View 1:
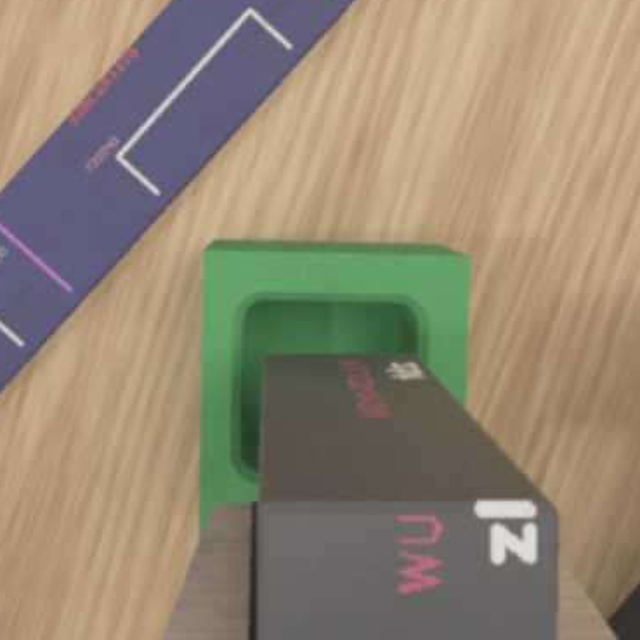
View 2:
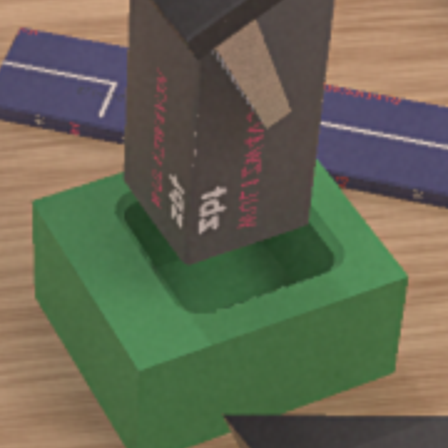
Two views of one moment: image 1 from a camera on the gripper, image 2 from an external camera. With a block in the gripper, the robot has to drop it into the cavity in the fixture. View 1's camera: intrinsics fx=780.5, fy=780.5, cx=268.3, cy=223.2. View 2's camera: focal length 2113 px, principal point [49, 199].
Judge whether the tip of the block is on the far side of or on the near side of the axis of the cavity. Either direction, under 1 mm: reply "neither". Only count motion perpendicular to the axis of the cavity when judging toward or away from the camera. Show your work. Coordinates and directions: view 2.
View 2: tip at [214, 202], cavity at [228, 230]
View 1: tip at [340, 430], cavity at [329, 390]
Let g be the gap along the axis, d the offset away from view 2's camera, and s the offset to the right in view 2
s ≈ -3.2 mm
In view 2 it looks 5.6 mm out along the axis: 0.71 g + 0.71 d = 5.6
In view 1 it looks 7.5 mm out along the axis: 0.27 g - 0.7 d - 0.66 s = 7.5
Solving: g = 11.2 mm, d = -3.4 mm
So: Near side

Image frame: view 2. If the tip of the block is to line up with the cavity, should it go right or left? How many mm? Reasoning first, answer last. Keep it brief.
Tip at [214, 202], cavity at [228, 230]
Gap along the axis ≈ 11.3 mm
Pushed straight in, it lands at [212, 241]
Its miss has a component of 15.2 px left
Scale that way ≈ 4.79 px/mm
Offset = 15.2 / 4.79 = 3.2 mm
So: Right, 3.2 mm

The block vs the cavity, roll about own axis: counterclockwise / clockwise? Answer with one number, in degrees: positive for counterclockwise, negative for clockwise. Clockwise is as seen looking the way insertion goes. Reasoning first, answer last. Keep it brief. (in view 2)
Across its tip, its midline runs from [156, 222] to [272, 183]
Matched to the cavity, that would run from [155, 221] to [273, 184]
So it's rolled about 1° counterclockwise
So: 1
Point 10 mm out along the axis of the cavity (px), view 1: [333, 404]
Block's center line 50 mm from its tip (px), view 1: [378, 555]
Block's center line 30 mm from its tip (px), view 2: [223, 91]
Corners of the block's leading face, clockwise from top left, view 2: [126, 180], [240, 143], [305, 224], [187, 265]
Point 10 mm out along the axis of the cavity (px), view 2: [230, 196]
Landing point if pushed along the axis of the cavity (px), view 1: [335, 412]

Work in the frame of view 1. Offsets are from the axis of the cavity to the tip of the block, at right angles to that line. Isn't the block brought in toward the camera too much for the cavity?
No

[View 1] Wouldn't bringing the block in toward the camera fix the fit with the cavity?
Yes
